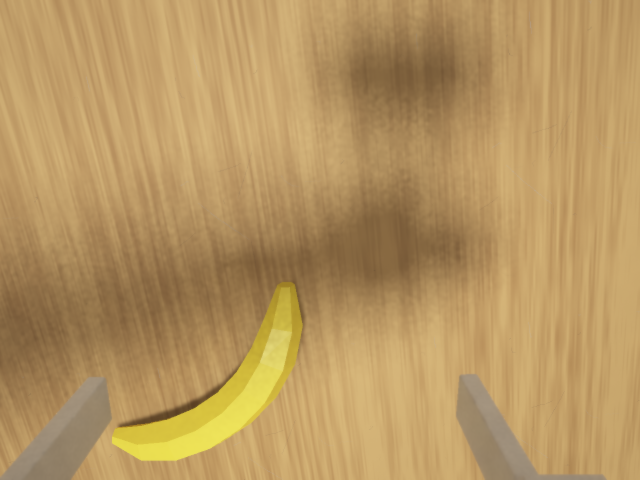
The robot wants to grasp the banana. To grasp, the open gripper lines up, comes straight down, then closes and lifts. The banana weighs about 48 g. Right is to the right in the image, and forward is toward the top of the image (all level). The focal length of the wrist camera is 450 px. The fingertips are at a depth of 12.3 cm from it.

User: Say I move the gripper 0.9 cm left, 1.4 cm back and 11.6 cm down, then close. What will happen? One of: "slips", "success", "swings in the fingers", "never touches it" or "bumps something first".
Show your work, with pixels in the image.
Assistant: Open fingertips: (195, 287) and (372, 285)
Their height above the table: 0.3 cm
Way in: clear.
The fingers overlap it by 1.0 cm from their tips.
Width at the pads: 1.3 cm
Once gripped, the pads press on it about 15° from head-on.
Weight: about 48 g
Center of mass: (225, 398), 6.9 cm horizontally from the middle of where it's gripped
The pads can hold that.
Answer: success
